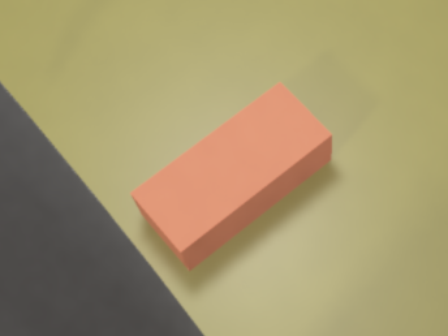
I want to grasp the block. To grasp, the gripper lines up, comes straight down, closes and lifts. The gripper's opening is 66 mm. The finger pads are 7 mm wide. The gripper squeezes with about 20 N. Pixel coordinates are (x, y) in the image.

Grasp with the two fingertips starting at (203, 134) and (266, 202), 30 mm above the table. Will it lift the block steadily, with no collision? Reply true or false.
true
